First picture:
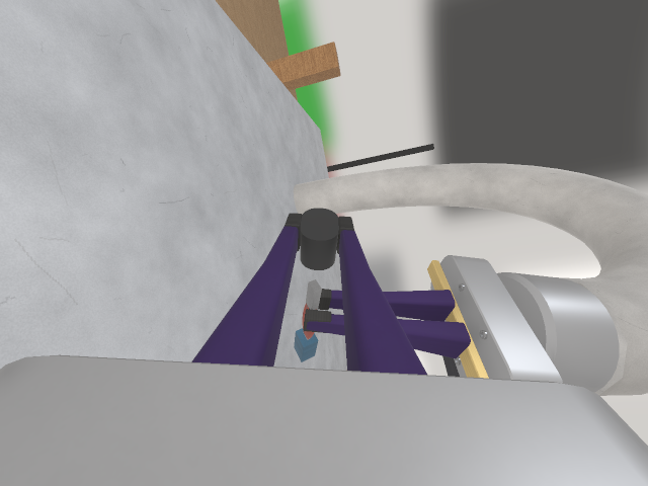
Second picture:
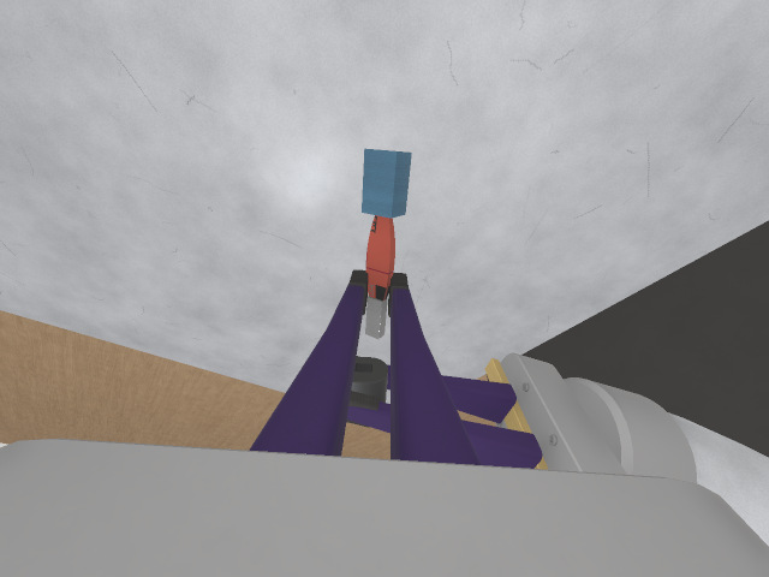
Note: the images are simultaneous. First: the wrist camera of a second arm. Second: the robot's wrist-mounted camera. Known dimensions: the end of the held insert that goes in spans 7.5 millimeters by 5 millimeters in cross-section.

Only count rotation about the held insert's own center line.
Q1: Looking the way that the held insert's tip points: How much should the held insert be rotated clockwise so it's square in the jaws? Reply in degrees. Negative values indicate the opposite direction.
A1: -31
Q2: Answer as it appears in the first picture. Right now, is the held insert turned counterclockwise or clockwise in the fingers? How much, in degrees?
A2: 31 degrees counterclockwise
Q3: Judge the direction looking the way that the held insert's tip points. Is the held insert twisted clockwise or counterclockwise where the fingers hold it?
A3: clockwise
